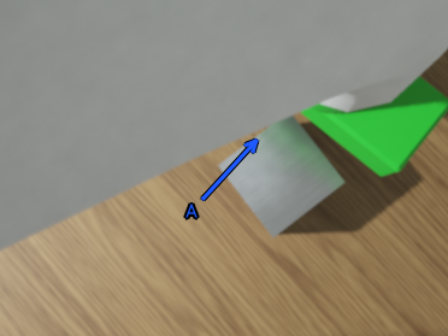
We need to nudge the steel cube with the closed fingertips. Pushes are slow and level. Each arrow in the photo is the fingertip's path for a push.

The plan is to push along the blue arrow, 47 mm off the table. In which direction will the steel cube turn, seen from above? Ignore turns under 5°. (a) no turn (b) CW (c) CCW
b
